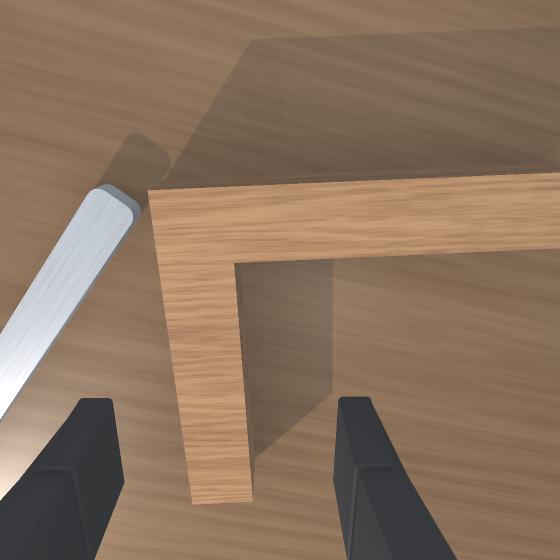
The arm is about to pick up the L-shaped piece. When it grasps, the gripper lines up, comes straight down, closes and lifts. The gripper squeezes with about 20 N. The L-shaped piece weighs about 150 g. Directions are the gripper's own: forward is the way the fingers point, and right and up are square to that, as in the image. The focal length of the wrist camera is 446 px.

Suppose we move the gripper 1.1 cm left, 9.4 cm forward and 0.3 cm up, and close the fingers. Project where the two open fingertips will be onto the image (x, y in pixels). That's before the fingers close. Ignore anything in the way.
(161, 288) and (282, 288)

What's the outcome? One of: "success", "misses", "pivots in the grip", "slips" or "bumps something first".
success

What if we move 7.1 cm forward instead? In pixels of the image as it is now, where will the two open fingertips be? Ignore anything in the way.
(176, 316) and (310, 316)

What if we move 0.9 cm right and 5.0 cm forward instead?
(190, 343) and (341, 342)
